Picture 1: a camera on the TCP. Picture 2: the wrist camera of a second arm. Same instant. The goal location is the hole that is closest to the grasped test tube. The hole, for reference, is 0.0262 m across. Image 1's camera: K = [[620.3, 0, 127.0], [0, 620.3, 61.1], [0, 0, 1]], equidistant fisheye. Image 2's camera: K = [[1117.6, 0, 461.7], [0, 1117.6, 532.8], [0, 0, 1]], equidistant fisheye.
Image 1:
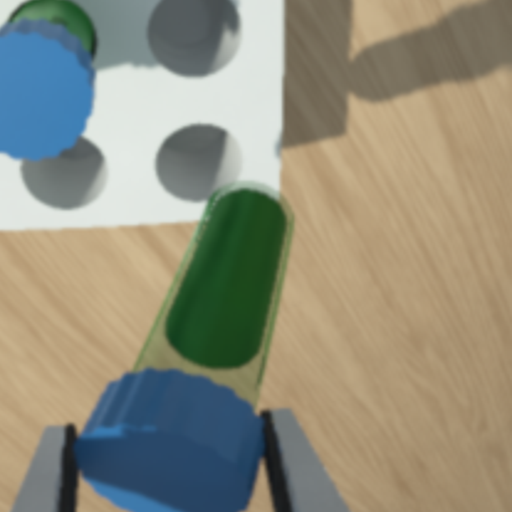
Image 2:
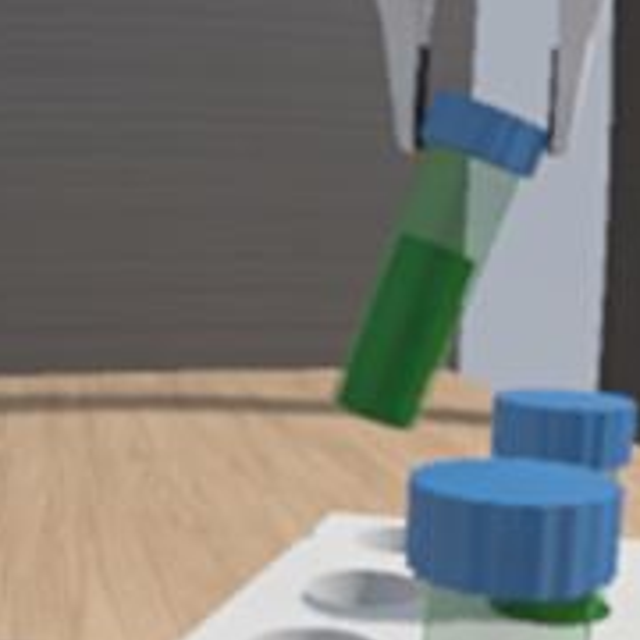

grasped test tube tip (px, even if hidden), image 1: (249, 218)
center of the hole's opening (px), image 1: (199, 163)
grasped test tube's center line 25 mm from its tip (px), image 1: (231, 279)
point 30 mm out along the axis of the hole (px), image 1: (211, 217)
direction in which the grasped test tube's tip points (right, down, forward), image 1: [0.33, -0.31, 0.89]
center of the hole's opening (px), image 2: (406, 540)
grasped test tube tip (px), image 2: (373, 413)
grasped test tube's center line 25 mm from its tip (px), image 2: (410, 318)
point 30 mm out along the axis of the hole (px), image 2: (410, 420)
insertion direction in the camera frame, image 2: [-0.05, 0.96, 0.26]
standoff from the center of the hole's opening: 31.1 mm
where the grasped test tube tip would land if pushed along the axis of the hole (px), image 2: (369, 536)
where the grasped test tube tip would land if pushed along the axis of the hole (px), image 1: (231, 163)
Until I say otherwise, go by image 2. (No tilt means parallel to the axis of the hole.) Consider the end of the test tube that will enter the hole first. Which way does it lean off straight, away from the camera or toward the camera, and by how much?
Away from the camera, 4°
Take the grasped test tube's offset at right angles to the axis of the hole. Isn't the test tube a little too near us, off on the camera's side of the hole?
No
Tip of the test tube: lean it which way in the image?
Right
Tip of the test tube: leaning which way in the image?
Left
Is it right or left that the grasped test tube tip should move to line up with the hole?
right
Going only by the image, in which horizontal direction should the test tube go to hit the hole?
Rightward
